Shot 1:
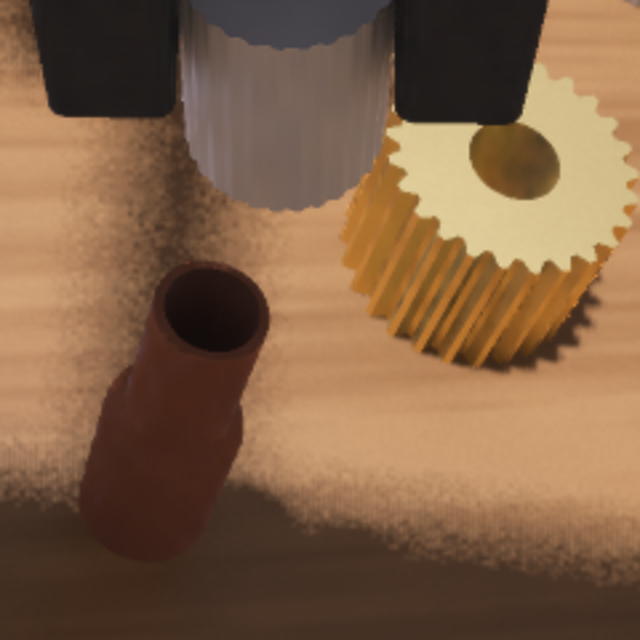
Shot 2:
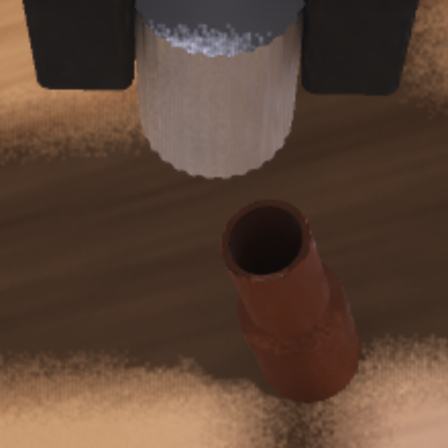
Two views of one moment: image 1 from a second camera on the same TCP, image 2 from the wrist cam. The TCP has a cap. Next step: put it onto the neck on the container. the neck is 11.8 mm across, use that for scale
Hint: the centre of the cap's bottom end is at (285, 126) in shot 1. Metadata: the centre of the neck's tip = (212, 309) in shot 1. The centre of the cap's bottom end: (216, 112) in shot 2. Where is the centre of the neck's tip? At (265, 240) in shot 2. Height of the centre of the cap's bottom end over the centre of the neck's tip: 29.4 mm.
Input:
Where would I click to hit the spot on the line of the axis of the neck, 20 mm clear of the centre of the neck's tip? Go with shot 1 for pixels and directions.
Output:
(256, 184)
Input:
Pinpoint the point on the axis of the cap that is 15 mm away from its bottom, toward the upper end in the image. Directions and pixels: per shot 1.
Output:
(287, 3)
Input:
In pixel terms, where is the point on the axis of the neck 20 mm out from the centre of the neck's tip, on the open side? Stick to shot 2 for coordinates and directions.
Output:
(235, 164)
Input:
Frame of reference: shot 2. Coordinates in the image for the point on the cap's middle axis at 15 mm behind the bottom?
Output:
(218, 20)
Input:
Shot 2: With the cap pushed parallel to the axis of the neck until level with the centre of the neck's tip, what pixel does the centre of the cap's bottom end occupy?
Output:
(263, 232)
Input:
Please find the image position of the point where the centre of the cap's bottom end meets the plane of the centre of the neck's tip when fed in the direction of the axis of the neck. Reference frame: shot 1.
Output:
(215, 320)
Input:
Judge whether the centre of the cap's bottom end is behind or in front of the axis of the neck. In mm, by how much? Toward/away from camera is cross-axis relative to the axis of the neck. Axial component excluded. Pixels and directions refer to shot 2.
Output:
behind, 1.2 mm
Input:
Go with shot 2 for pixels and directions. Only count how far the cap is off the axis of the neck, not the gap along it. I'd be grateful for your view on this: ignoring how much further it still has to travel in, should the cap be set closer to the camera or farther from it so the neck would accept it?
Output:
closer
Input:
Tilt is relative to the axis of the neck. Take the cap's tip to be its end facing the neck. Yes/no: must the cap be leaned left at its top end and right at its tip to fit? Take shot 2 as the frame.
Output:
yes
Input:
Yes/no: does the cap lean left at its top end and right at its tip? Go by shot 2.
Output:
no
